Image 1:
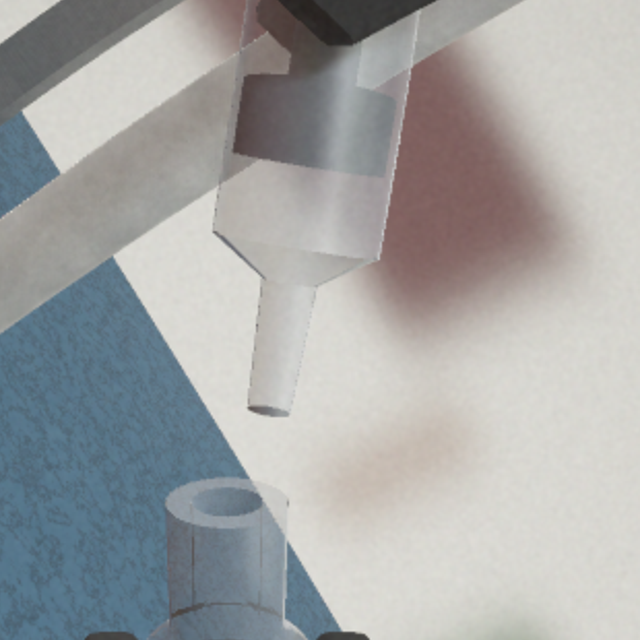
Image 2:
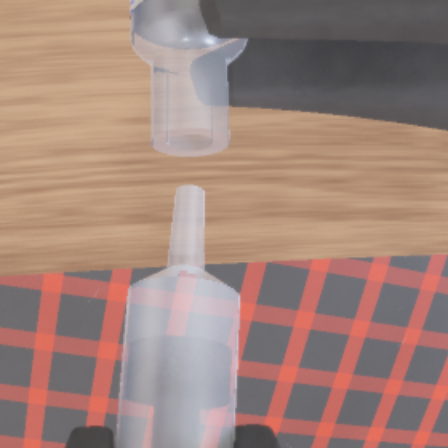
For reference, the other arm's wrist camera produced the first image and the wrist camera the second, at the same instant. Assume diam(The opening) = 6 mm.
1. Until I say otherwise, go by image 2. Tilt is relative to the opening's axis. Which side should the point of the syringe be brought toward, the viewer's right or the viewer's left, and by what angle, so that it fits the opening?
The viewer's left, 4°

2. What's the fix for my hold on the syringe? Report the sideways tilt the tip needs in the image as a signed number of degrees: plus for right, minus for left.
-4°

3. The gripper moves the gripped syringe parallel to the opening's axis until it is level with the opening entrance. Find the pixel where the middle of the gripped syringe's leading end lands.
(189, 133)

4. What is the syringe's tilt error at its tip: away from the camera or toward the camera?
The tip is off by 9° away from the camera.

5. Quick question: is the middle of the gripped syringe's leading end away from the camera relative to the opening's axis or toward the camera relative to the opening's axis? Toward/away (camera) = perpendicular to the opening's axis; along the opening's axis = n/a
Toward

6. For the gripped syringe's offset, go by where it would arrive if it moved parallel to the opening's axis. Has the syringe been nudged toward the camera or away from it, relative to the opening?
Toward it

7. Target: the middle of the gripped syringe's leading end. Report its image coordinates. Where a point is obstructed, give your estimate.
(190, 191)

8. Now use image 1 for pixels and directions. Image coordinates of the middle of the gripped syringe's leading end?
(268, 411)

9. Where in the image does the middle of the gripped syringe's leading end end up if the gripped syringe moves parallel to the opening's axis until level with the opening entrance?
(267, 500)

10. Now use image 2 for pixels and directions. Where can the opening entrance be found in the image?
(190, 142)

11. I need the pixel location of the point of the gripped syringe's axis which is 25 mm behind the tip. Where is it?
(178, 391)

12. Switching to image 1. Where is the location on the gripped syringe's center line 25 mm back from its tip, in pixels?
(318, 102)

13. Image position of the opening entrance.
(227, 501)

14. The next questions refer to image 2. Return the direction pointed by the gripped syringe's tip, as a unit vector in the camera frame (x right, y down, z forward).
[0.06, -0.96, 0.28]

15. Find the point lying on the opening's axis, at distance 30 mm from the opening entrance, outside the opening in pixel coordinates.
(193, 372)
